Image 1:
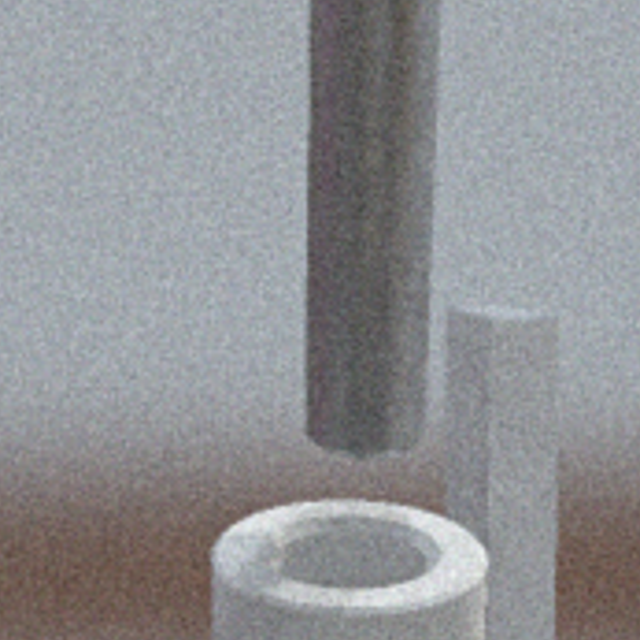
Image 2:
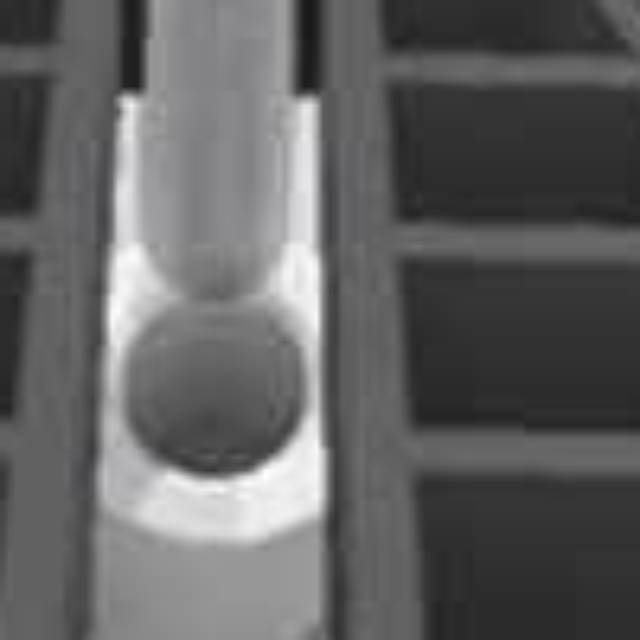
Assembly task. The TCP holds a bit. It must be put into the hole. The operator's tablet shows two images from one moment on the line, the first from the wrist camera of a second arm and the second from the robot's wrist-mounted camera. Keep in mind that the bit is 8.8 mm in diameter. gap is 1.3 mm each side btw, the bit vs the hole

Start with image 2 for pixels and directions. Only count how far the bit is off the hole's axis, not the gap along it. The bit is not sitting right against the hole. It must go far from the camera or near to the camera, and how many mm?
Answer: Near to the camera, by 7 mm.
